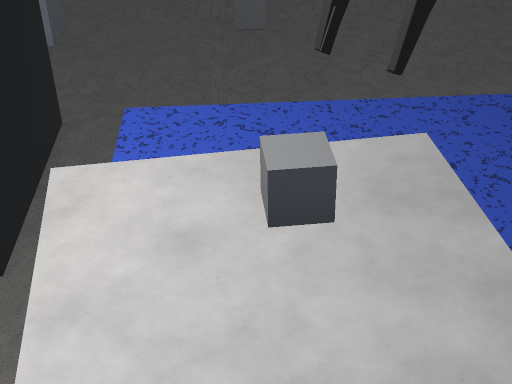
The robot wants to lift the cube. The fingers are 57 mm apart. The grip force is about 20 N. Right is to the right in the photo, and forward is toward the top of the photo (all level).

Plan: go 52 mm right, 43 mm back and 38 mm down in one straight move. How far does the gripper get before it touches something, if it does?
All the way
